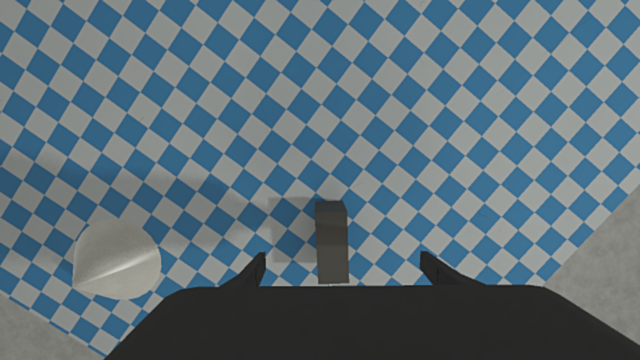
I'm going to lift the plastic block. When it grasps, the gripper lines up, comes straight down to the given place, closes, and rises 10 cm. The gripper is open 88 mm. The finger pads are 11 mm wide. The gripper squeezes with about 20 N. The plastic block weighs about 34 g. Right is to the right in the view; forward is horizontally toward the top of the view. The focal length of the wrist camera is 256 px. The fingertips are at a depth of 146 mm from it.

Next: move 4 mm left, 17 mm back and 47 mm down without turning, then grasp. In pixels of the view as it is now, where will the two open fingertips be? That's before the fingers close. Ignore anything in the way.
[273, 252] and [388, 252]

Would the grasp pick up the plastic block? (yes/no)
yes
